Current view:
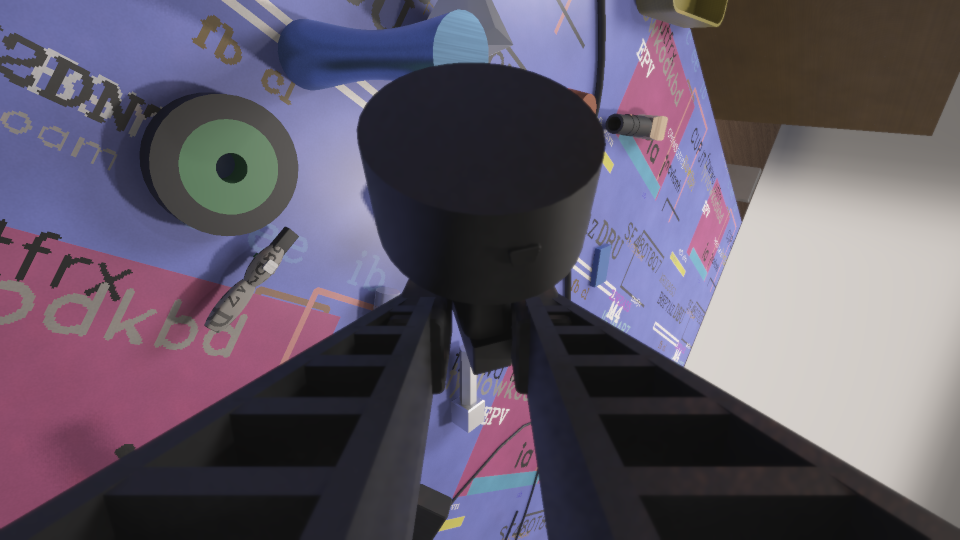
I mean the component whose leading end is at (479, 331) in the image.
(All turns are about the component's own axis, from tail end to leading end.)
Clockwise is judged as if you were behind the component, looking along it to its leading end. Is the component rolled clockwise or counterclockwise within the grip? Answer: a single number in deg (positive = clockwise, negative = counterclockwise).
-16.5
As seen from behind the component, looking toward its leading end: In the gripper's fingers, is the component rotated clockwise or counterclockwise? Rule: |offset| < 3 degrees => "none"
counterclockwise
